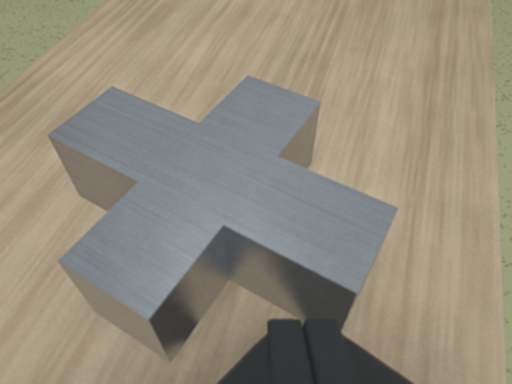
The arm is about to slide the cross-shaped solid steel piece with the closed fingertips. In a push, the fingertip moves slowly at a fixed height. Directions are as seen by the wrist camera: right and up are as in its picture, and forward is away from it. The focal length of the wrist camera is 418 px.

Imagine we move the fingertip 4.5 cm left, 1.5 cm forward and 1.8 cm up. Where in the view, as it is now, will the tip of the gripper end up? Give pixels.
[124, 257]

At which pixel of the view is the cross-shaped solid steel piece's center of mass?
[213, 200]

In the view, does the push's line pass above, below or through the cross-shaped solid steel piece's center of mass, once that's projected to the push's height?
Below it

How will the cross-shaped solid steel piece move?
It slides, and turns clockwise by about 30° (seen from above).
